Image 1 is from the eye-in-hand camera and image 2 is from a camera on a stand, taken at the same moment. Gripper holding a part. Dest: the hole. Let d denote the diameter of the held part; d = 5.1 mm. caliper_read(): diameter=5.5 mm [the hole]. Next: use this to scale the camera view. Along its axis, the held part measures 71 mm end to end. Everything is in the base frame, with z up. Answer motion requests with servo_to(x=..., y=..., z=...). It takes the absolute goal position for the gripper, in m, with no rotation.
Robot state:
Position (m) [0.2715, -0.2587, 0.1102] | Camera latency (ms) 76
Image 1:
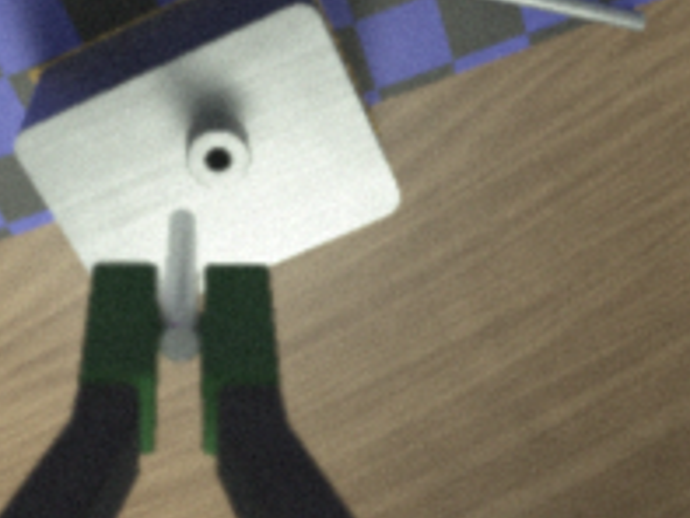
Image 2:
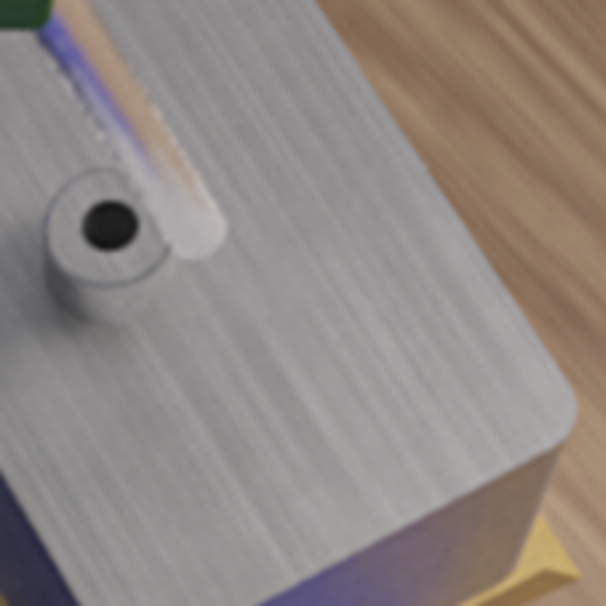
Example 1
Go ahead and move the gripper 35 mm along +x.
servo_to(x=0.3065, y=-0.2587, z=0.1102)
